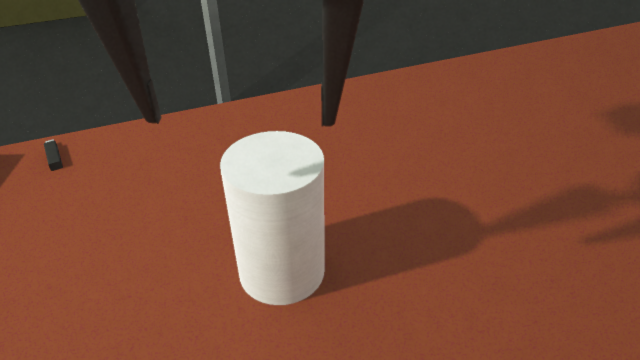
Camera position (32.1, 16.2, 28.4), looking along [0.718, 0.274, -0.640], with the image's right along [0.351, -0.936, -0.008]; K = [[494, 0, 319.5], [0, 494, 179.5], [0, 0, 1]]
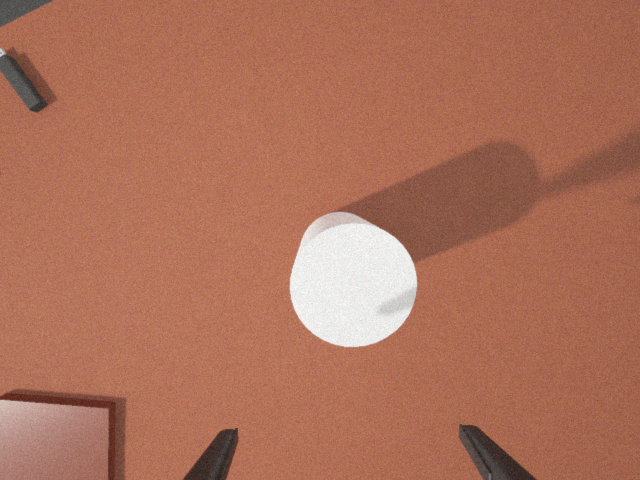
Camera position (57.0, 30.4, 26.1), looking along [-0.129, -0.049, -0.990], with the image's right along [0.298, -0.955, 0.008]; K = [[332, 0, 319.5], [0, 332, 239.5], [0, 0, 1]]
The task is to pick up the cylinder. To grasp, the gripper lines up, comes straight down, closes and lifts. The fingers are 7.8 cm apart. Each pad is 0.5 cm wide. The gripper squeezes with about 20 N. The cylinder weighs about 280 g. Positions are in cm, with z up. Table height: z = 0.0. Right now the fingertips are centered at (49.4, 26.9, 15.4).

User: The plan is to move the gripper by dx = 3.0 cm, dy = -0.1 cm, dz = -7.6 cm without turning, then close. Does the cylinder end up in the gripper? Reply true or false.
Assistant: true

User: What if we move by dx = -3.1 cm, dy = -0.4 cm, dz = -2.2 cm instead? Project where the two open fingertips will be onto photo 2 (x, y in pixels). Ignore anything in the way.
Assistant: (241, 461) and (421, 458)

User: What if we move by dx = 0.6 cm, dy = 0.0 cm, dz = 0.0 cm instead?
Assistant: (242, 419) and (464, 415)
